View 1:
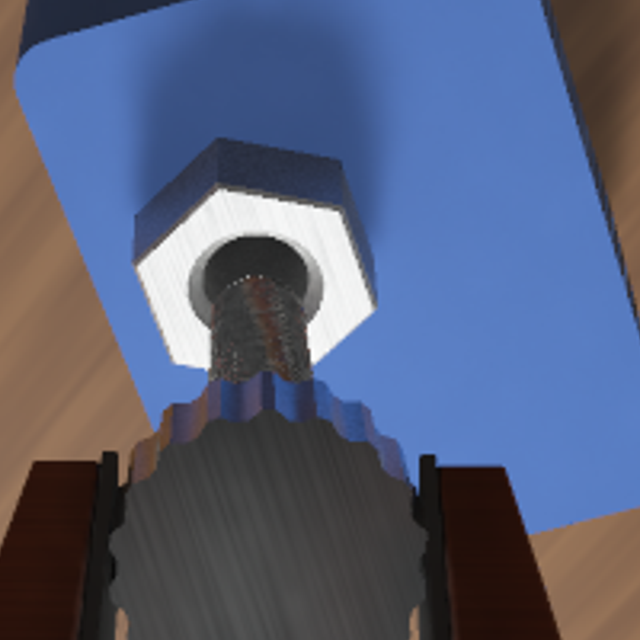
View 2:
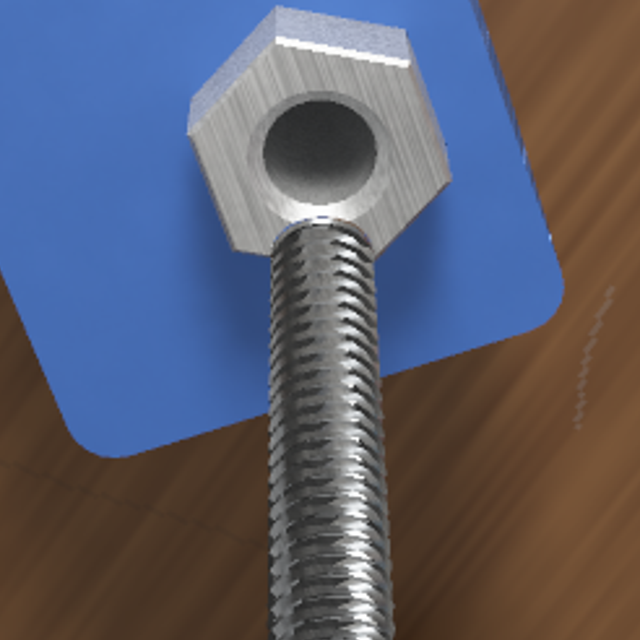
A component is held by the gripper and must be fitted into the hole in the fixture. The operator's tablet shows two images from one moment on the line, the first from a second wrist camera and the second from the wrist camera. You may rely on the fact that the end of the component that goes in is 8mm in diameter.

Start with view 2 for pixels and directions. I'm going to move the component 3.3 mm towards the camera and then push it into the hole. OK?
No. Tilt the component's back end 19° towards the camera, pivoting on its leading end. Then make that move, and push it straight in.
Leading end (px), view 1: [257, 321]
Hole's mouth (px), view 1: [255, 288]
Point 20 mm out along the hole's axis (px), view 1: [257, 433]
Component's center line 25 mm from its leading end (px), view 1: [262, 417]
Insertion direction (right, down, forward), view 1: [-0.01, -0.43, 0.90]
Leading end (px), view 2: [321, 250]
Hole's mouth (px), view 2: [320, 159]
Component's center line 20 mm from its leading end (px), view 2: [326, 463]
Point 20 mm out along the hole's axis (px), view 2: [324, 272]
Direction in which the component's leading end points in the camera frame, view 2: [-0.02, -0.58, 0.81]
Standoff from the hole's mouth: 9.6 mm
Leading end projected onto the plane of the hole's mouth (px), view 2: [320, 198]
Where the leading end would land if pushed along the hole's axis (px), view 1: [256, 255]
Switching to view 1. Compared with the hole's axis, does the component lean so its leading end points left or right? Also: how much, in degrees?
1° left
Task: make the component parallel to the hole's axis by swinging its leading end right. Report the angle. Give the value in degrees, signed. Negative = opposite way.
1
